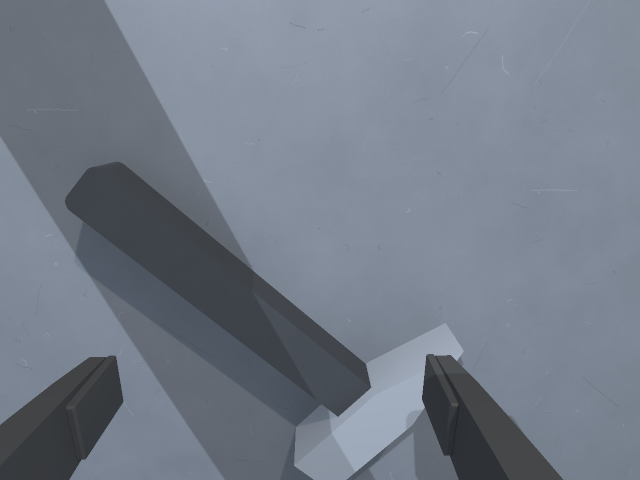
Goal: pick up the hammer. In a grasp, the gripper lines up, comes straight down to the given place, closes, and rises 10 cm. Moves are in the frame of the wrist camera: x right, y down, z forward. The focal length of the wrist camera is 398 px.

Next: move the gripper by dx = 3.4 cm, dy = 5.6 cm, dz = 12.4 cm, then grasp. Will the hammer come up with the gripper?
Yes.
